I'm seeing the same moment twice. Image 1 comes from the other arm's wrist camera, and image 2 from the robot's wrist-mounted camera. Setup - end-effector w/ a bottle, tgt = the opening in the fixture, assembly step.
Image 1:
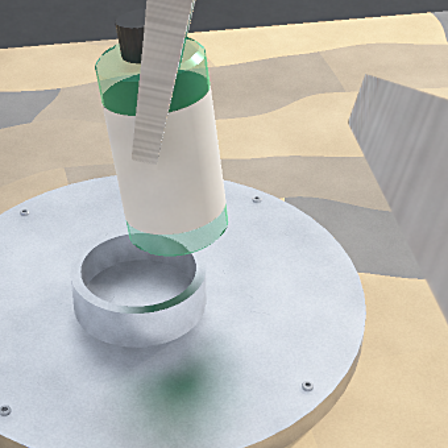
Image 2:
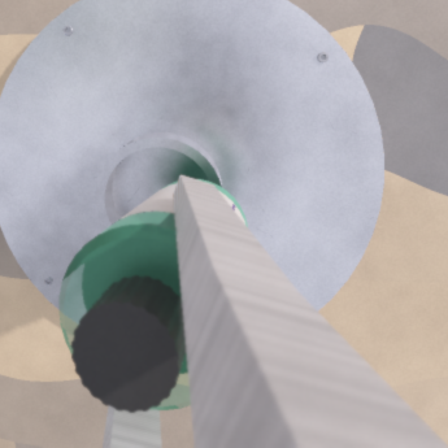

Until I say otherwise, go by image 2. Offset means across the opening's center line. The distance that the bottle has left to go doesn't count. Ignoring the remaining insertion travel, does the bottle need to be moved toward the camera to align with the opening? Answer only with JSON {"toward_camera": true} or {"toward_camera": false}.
{"toward_camera": true}
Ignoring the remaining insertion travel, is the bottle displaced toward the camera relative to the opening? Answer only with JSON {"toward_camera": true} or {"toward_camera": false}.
{"toward_camera": false}
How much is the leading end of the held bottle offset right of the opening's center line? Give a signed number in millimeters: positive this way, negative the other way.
15.4
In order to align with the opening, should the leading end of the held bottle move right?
no
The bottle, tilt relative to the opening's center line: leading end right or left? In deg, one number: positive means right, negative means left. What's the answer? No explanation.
8
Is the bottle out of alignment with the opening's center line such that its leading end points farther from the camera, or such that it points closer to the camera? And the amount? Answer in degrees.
4° farther
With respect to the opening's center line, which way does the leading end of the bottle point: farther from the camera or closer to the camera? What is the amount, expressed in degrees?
4° farther
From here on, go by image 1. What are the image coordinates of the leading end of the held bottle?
[179, 230]
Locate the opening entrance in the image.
[138, 267]
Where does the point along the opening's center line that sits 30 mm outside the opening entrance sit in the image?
[135, 202]
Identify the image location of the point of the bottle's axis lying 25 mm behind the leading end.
[169, 171]
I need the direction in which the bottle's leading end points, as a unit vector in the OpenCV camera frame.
[0.11, 0.86, 0.50]
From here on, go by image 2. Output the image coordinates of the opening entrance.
[158, 201]
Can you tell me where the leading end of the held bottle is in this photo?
[194, 230]
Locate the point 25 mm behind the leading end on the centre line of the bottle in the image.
[182, 251]
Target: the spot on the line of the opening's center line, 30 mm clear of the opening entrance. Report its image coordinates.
[147, 227]
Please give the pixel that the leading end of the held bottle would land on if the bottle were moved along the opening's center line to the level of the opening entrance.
[195, 213]
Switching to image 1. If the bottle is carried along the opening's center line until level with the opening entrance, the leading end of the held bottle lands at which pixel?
[179, 269]
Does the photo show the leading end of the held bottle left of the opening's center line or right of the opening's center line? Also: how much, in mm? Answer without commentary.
15.3 mm right
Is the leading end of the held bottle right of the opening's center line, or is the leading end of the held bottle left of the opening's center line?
right
